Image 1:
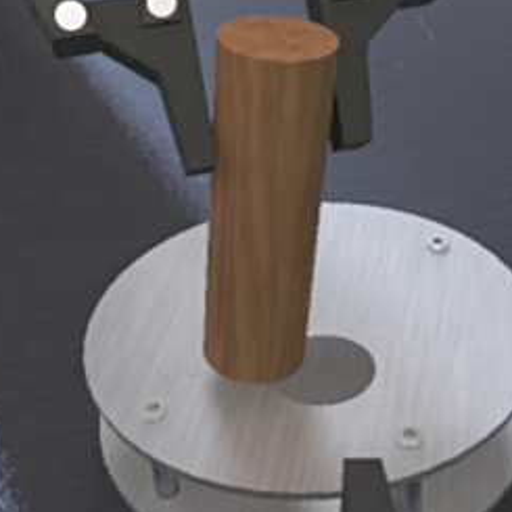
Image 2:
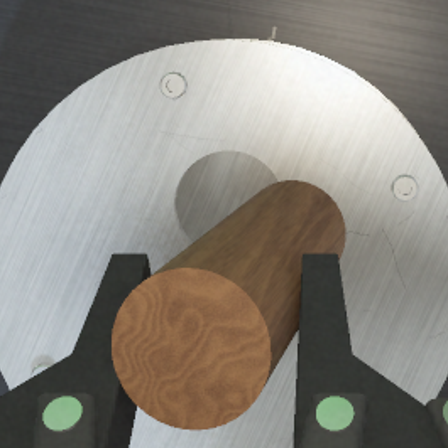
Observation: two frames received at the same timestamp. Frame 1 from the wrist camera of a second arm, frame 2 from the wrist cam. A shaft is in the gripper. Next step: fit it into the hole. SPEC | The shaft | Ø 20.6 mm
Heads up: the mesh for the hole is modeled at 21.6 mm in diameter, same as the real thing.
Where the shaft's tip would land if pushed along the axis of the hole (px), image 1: (255, 365)
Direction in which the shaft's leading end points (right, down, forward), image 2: [0.14, -0.04, 0.99]

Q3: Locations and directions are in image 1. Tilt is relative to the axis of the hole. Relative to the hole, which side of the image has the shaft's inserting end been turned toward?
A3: Left

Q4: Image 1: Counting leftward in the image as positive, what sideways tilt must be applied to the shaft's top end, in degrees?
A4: 8°
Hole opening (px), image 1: (322, 368)
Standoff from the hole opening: 4.0 mm
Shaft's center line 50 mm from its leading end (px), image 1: (271, 125)
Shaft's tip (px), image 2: (293, 233)
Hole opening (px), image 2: (228, 205)
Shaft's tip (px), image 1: (254, 350)

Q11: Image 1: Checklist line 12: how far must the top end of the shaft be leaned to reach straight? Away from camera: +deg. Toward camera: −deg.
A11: -2°
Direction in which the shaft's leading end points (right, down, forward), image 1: [-0.07, 0.84, 0.54]
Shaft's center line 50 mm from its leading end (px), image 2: (224, 310)

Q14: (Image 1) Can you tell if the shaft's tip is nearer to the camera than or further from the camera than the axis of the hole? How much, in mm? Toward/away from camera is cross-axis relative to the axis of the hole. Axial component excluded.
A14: Further, 2.4 mm
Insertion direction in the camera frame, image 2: [0.00, -0.04, 1.00]
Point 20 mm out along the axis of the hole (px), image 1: (318, 289)
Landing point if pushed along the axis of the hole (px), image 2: (294, 228)

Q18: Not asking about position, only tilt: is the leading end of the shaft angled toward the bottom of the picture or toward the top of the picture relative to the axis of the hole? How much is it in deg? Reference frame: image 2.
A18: 0 deg
